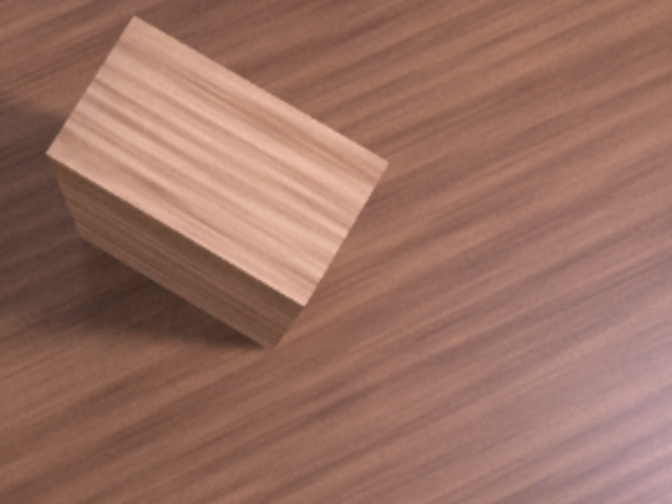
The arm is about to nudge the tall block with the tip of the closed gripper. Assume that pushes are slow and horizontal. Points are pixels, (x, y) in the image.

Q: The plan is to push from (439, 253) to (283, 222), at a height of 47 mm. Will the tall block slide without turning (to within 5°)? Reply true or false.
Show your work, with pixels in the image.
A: In the image, it goes mostly left.
The center of mass is at (212, 205).
The push's line passes through the center of mass.
Pushing left, through the center of mass, slides it with almost no turn.
Answer: true
